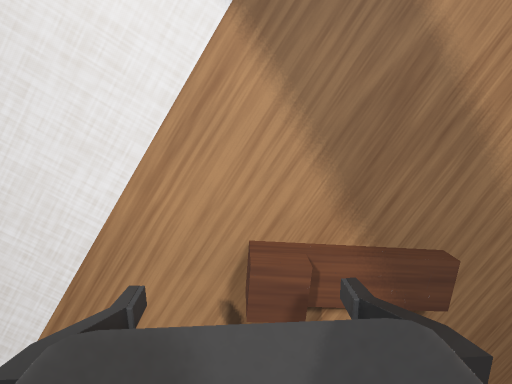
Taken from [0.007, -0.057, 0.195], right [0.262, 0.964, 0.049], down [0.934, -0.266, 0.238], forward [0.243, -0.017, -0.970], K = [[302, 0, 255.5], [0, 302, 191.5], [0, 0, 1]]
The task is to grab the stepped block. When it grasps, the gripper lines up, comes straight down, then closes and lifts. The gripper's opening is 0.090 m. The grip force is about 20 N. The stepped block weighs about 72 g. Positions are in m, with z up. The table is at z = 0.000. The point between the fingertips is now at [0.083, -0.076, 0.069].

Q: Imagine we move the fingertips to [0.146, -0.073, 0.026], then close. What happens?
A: The fingers miss it, and close on air.

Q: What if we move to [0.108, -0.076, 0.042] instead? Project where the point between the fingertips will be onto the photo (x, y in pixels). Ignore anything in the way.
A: [255, 301]

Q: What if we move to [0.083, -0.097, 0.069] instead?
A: [202, 303]

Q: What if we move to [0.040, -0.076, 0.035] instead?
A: [222, 187]
